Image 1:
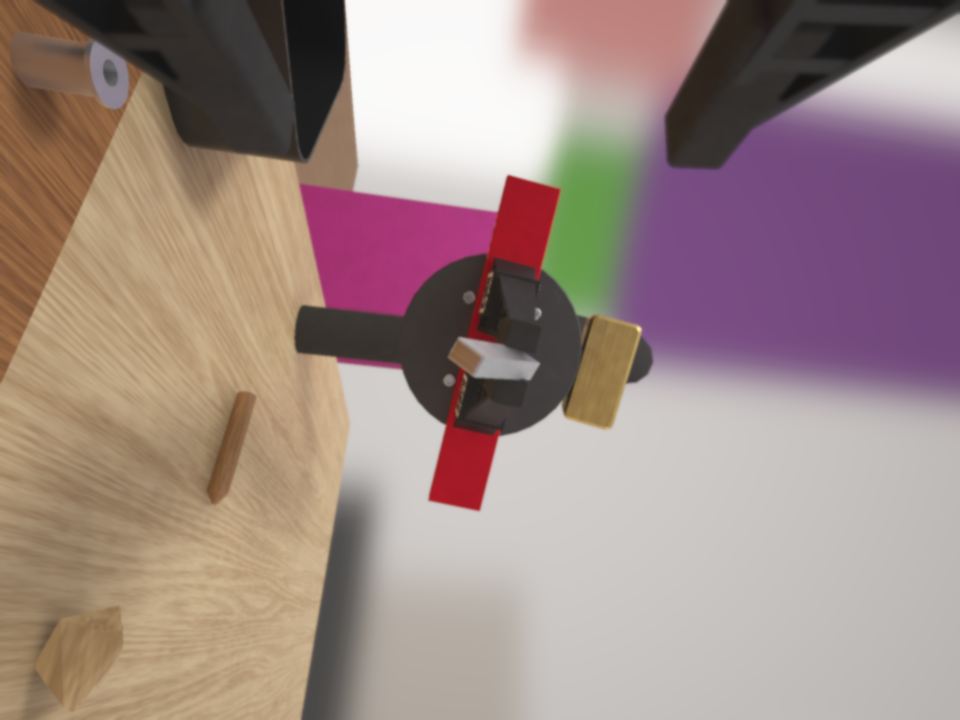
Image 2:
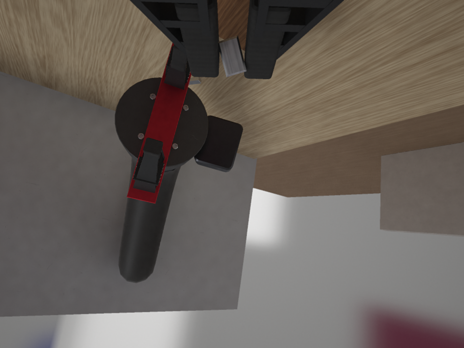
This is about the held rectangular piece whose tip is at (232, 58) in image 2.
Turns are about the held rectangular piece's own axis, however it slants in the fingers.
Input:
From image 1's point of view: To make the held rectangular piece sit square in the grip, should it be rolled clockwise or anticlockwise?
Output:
anticlockwise
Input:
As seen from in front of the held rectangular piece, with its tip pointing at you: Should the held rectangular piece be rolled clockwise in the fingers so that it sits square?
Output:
no
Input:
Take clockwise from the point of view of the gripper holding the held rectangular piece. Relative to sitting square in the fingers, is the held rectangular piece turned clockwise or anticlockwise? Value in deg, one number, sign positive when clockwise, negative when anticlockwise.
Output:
-18
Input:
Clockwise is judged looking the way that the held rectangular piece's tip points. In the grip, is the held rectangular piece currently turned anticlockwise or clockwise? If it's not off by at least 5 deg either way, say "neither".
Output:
anticlockwise
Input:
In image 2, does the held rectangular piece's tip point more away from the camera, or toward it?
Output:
away
